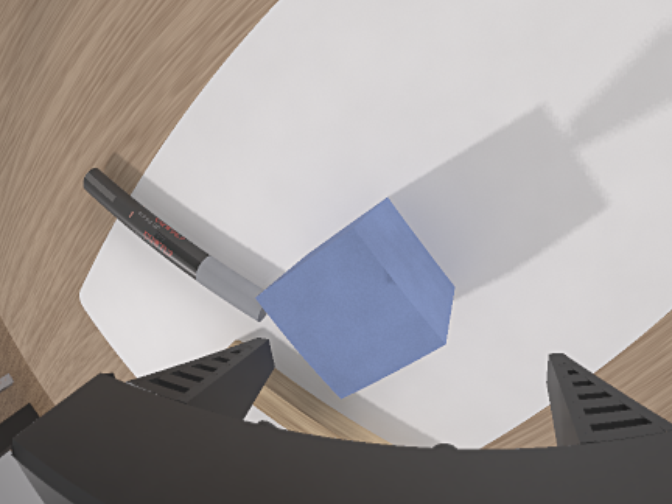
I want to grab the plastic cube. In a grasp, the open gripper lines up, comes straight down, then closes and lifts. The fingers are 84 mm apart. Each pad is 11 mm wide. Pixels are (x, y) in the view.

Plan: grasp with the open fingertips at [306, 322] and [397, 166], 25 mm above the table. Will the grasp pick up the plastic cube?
Yes
